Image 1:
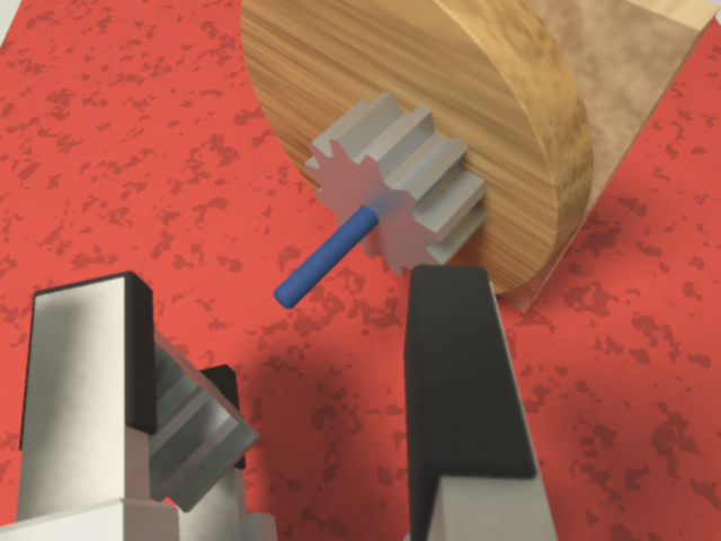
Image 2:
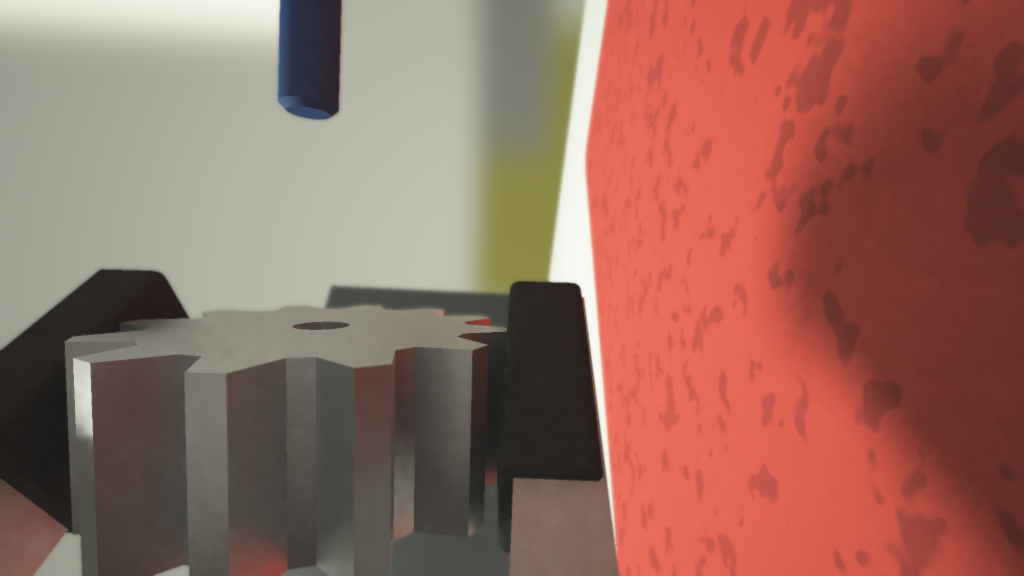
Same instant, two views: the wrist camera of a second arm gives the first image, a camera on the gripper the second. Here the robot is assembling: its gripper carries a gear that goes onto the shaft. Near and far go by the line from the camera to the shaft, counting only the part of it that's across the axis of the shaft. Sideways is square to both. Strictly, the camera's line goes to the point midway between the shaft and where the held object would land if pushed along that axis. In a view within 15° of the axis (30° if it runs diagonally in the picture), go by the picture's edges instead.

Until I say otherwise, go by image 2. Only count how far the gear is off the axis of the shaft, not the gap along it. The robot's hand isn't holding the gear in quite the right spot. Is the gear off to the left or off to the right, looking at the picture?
It's off to the right.
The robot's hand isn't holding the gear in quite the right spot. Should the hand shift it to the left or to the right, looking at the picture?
It should shift it to the left.
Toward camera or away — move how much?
5 mm toward the camera.
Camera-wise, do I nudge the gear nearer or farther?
nearer
